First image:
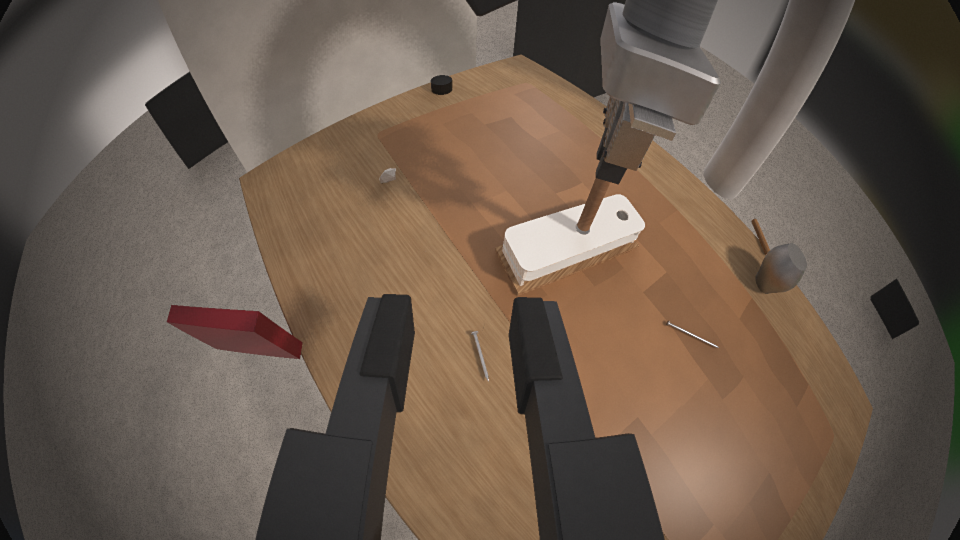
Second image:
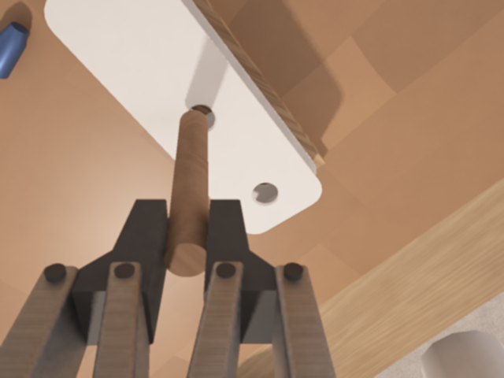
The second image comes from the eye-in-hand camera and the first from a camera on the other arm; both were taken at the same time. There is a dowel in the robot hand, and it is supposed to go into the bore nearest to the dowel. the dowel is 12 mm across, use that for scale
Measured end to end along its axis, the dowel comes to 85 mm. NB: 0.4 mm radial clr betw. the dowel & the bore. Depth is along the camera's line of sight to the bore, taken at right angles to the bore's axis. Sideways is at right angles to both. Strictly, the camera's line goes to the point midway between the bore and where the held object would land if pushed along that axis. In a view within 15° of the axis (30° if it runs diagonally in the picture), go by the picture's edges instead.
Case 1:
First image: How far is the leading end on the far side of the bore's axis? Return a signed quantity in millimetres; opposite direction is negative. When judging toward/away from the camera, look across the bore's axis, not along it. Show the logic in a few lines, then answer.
The first image: leading end at (583, 226), bore at (582, 228)
The second image: leading end at (193, 123), bore at (200, 119)
Let g be the gap along the axis, d the offset away from the first image's camera, and s the offset to the right in the first image
s ≈ -0.4 mm
In the first image it looks 2.3 mm out along the axis: 0.64 g + 0.77 d = 2.3
In the second image it looks -2.6 mm across the axis (right is positive): 1.0 d - 0.1 s = -2.6
Solving: g = 6.8 mm, d = -2.6 mm
Answer: -2.6

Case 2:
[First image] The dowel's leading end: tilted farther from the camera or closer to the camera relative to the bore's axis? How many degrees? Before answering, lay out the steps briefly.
If it were straight, the dowel would be seen about 40° from end-on
It's seen about 43° from end-on
Its tail end leans 43 - 40 = 3° farther from the camera, so its leading end points closer to the camera
Answer: 3 degrees closer
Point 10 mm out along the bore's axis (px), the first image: (585, 222)
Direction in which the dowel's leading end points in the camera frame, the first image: [-0.04, 0.52, 0.85]
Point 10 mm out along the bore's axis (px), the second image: (199, 129)
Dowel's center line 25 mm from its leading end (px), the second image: (192, 151)
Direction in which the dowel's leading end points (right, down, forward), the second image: [-0.08, -0.55, 0.83]
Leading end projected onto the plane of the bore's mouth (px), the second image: (194, 116)
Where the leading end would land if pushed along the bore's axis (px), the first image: (581, 230)

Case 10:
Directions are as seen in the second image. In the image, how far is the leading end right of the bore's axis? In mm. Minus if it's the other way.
-2.6

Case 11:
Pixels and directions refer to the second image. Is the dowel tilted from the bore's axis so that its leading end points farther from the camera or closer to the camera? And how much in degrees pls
1 degree farther
